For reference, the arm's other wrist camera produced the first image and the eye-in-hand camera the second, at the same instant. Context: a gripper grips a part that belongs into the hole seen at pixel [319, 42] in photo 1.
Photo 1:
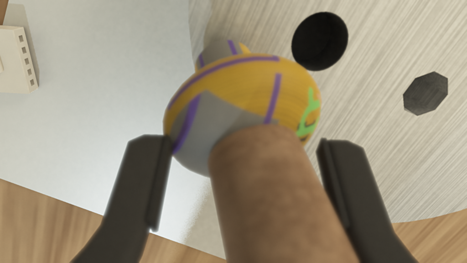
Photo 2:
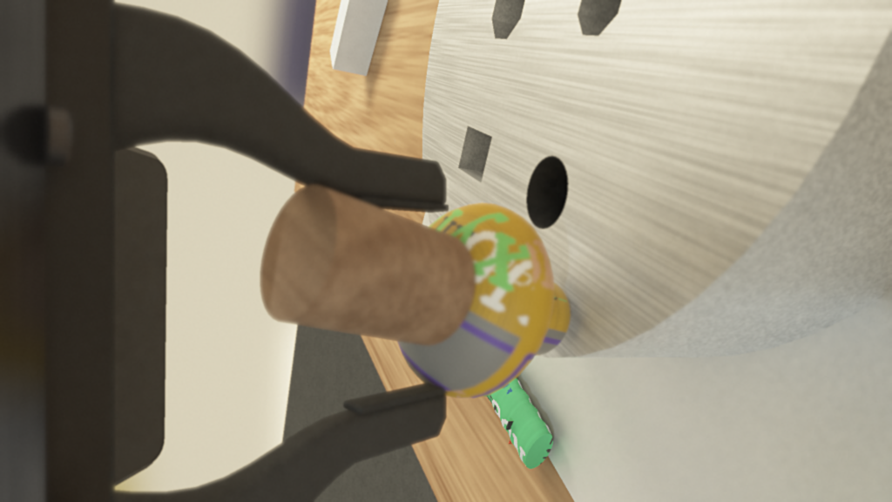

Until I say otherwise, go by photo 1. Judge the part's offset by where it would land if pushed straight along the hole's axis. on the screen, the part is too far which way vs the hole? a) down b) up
a
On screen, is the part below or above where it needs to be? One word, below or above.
below
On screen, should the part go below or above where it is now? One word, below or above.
above
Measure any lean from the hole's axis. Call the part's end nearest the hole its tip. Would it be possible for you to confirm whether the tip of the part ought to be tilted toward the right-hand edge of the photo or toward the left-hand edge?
It ought to be tilted toward the right-hand edge.
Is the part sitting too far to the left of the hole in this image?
Yes
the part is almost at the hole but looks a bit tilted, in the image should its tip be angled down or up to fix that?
its tip should be angled down.
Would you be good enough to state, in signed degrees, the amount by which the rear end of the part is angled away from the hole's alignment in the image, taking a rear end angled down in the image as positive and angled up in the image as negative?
+21°
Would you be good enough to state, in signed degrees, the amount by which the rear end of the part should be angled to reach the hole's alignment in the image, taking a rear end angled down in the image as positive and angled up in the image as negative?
-21°
